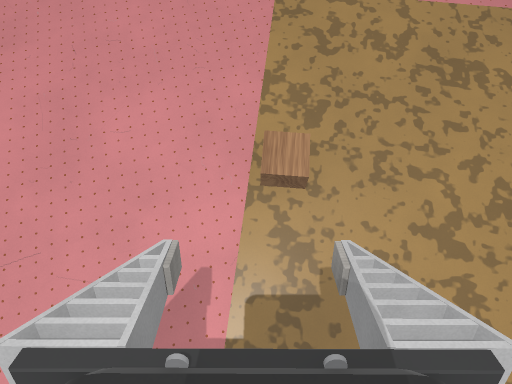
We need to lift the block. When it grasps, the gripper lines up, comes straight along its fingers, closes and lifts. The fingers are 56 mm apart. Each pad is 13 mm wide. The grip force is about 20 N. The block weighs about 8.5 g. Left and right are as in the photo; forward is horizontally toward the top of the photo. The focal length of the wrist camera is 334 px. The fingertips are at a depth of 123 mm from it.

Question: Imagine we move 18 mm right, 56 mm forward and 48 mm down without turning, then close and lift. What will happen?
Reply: The fingers miss it, and close on air.

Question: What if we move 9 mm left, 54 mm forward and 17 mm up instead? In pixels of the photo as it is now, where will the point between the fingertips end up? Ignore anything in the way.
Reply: [233, 103]

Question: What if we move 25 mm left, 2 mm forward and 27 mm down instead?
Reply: [199, 263]

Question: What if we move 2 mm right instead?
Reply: [263, 253]

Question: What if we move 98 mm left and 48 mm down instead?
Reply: [60, 274]

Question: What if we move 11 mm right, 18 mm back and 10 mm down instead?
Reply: [286, 306]

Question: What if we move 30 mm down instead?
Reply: [256, 268]

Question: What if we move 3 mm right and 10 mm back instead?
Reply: [263, 282]

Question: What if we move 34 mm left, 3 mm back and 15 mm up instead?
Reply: [151, 253]
